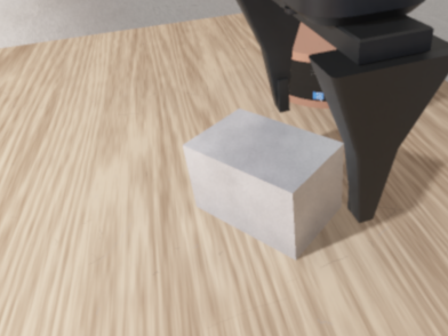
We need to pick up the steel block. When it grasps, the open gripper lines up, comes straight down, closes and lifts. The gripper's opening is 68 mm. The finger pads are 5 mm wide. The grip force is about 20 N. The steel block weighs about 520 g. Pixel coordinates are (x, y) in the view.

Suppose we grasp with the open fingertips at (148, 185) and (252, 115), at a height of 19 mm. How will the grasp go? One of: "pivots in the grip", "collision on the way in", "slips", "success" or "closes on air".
closes on air
